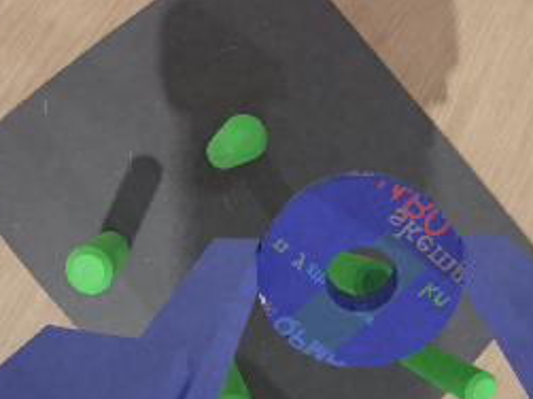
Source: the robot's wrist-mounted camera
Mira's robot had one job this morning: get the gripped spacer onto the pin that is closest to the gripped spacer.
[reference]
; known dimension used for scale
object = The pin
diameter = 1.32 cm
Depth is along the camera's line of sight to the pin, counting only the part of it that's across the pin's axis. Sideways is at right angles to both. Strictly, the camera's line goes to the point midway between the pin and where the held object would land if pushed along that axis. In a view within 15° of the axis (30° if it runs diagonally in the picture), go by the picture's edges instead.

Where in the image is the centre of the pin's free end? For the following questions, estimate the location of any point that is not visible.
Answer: [376, 283]
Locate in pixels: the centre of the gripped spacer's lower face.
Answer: [359, 264]
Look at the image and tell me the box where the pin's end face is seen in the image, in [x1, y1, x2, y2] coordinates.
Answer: [362, 268, 390, 298]
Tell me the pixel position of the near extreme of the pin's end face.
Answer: [363, 278]
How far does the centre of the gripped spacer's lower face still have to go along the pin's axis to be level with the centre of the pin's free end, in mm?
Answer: 10.0 mm
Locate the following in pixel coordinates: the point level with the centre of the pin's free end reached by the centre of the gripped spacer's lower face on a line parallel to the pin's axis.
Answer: [347, 259]
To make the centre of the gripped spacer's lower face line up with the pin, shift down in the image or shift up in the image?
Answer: down
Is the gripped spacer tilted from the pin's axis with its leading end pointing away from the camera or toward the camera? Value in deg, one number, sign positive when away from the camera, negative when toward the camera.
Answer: 11.7
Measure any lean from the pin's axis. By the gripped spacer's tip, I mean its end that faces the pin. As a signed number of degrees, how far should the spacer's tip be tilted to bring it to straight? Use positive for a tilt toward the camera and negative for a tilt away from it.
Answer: +11.7°
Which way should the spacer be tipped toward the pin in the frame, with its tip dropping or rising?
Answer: dropping
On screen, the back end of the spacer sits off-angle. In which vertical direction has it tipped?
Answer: Down
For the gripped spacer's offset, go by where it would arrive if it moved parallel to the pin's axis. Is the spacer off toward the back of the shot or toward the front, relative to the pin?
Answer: Toward the front
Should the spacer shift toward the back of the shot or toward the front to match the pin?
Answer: Toward the back
